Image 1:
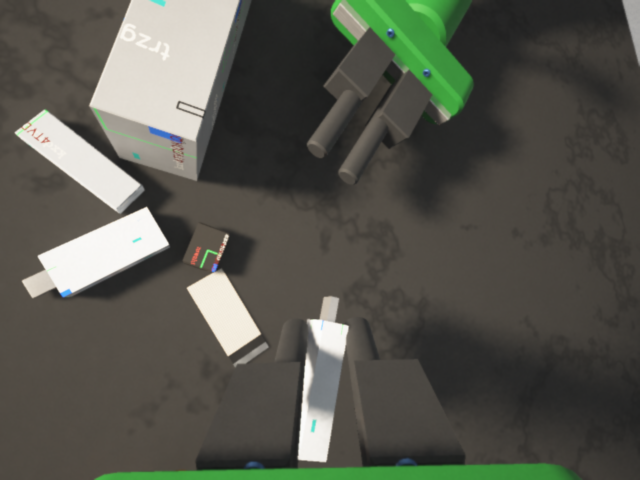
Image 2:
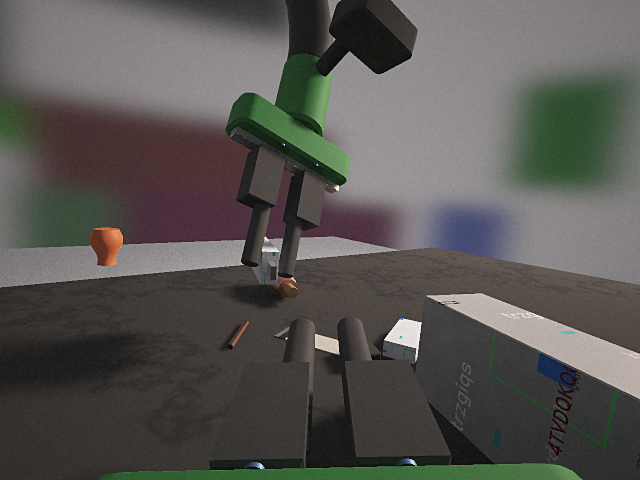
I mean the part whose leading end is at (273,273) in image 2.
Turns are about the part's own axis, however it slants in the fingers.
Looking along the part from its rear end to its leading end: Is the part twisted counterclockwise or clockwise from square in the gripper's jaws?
Clockwise
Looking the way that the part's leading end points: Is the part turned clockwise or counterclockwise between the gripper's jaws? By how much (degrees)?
Clockwise, 21.5°
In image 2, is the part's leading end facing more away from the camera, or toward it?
Toward
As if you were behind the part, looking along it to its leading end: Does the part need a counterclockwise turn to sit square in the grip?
Yes
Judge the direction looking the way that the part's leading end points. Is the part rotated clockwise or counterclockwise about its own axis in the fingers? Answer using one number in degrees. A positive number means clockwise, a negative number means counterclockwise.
21.5
